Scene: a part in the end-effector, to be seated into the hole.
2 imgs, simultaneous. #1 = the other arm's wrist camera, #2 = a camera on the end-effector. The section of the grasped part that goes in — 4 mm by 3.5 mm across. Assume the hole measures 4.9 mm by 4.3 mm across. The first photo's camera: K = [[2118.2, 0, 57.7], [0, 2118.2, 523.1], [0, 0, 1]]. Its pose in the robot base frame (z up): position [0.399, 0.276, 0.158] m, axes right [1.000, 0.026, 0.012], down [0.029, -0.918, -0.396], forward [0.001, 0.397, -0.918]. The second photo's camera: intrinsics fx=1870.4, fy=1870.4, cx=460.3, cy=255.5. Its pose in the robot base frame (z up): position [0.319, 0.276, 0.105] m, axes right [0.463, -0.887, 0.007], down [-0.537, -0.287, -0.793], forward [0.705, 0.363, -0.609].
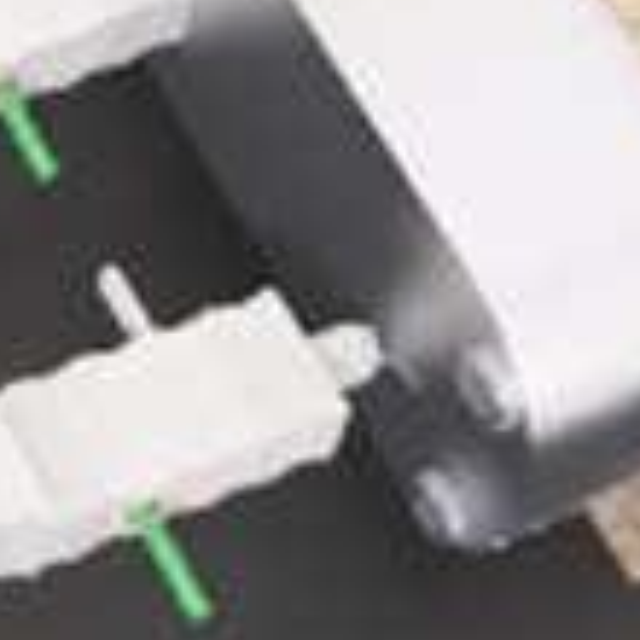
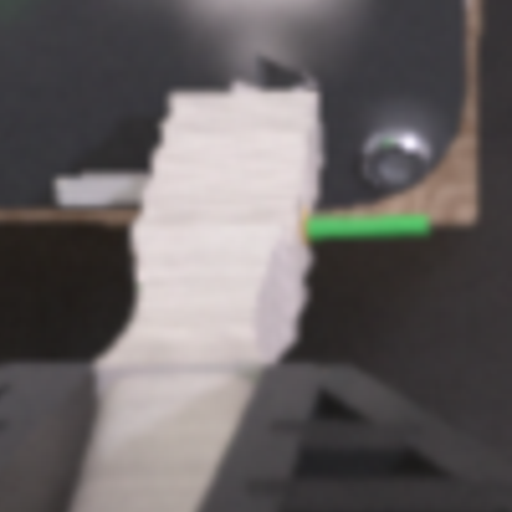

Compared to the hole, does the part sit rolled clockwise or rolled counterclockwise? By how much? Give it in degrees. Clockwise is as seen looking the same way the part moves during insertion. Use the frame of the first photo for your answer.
Hard to tell from this view: probably between 12° clockwise and 16° counterclockwise. A closer look or another angle would help.
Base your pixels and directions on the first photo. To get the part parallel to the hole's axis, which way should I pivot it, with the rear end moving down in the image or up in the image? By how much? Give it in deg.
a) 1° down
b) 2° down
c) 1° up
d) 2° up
b
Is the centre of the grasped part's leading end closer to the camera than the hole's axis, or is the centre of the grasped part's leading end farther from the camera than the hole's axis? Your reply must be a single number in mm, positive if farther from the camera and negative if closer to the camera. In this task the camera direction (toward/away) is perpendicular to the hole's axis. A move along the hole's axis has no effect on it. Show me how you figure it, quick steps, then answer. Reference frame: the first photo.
The first photo: leading end at (372, 345), hole at (396, 355)
The second photo: leading end at (254, 96), hole at (277, 81)
Let g be the gap along the axis, d the offset away from the first photo's camera, and s the offset downward in the first photo
s ≈ -1.3 mm
In the first photo it looks 1.3 mm out along the axis: 0.94 g + 0.35 d = 1.3
In the second photo it looks 1.4 mm out along the axis: 0.54 g + 0.83 d + 0.17 s = 1.4
Solving: g = 0.9 mm, d = 1.4 mm
Answer: 1.4
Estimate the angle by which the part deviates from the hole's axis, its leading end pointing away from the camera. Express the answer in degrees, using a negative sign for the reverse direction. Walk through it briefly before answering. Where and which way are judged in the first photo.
If it were straight, the part would be seen about 70° from end-on
It's seen about 63° from end-on
Its rear end leans 70 - 63 = 7° closer to the camera, so its leading end points farther from the camera
Answer: 7
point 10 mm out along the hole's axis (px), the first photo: (270, 410)
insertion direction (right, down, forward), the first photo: [0.90, -0.40, 0.18]
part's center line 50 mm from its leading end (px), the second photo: (173, 487)
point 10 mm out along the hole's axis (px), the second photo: (266, 154)
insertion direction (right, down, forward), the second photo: [0.00, -0.61, 0.79]
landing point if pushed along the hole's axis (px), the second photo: (255, 90)
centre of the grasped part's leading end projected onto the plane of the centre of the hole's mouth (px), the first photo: (382, 340)
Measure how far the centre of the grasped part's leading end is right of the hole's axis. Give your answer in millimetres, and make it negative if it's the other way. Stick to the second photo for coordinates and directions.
-1.6
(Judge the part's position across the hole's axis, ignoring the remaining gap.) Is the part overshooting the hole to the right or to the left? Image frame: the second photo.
left
